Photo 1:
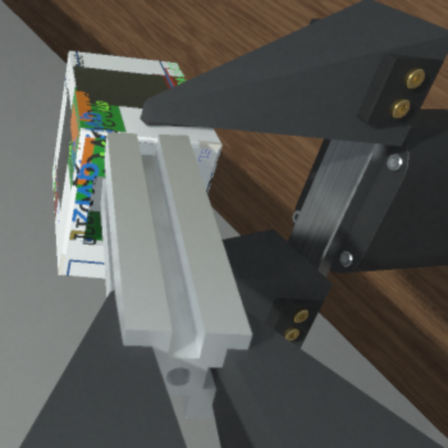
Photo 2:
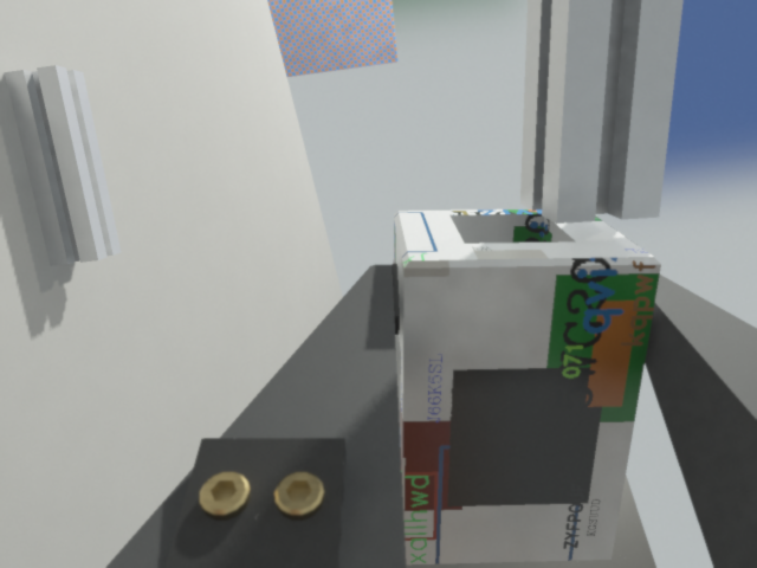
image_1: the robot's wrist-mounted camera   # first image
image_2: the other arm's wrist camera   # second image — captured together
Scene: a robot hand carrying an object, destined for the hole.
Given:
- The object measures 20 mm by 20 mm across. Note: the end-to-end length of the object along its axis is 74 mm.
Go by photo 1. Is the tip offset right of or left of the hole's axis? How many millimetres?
7.1 mm right
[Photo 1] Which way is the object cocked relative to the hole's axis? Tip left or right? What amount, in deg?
3.2° right
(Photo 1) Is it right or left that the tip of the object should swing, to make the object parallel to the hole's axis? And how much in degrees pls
3.2° left
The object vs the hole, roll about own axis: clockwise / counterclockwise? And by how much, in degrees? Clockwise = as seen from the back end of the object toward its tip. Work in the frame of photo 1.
5.2° counterclockwise
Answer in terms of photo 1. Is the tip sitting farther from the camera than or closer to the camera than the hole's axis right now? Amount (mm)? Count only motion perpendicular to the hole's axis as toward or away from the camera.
13.5 mm closer
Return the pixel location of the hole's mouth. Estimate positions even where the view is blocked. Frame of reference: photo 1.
(126, 214)
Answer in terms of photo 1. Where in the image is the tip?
(142, 170)
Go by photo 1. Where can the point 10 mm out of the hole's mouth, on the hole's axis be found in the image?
(130, 234)
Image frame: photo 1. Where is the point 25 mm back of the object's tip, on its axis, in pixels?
(151, 222)
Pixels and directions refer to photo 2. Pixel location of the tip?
(584, 210)
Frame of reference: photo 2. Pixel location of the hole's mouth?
(507, 227)
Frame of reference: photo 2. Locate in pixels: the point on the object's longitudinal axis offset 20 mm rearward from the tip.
(592, 106)
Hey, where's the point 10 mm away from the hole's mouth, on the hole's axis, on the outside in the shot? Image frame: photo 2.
(511, 178)
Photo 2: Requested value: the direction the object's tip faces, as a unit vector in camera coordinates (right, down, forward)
[0.04, 0.95, 0.32]
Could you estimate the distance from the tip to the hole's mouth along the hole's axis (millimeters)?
3.6
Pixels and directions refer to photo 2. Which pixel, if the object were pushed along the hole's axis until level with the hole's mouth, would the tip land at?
(582, 227)
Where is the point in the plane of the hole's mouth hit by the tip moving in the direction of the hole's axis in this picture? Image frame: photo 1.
(140, 164)
